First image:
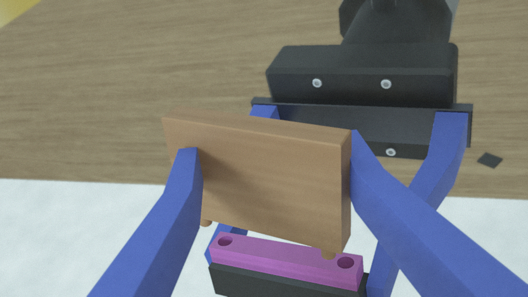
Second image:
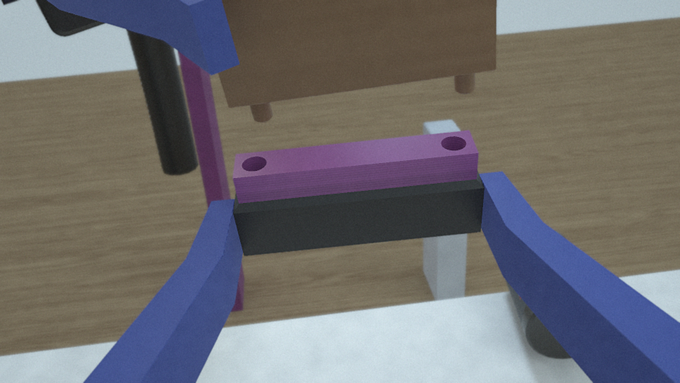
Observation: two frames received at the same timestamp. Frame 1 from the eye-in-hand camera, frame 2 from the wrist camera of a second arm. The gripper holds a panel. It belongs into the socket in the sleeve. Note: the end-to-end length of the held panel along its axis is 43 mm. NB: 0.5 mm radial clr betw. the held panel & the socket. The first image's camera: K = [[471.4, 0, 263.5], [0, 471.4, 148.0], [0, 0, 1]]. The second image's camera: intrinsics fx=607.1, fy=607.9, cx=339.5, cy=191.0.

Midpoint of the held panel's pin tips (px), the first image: (263, 239)
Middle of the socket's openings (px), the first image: (281, 251)
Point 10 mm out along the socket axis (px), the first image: (278, 228)
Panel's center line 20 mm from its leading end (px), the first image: (258, 189)
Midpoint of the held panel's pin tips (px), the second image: (362, 104)
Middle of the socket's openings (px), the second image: (353, 153)
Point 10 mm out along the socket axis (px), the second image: (350, 115)
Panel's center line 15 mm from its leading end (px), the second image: (353, 42)
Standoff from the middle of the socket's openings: 9.2 mm
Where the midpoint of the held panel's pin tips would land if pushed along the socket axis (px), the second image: (365, 138)
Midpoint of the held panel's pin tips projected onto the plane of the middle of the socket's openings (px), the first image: (267, 260)
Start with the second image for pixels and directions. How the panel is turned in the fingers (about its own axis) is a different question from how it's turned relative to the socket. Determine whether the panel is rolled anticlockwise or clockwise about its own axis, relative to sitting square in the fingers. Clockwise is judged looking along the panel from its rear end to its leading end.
Clockwise
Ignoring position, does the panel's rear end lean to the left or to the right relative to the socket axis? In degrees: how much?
4.0° left
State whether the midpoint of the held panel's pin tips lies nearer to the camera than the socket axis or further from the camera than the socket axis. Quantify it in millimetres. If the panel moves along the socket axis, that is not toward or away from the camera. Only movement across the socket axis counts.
5.4 mm further
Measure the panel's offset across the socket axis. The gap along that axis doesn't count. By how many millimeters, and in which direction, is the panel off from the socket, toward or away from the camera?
5.4 mm away from the camera
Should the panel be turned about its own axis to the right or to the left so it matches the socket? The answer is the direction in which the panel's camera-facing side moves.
Right
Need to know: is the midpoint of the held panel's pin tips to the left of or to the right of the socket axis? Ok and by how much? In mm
2.9 mm right
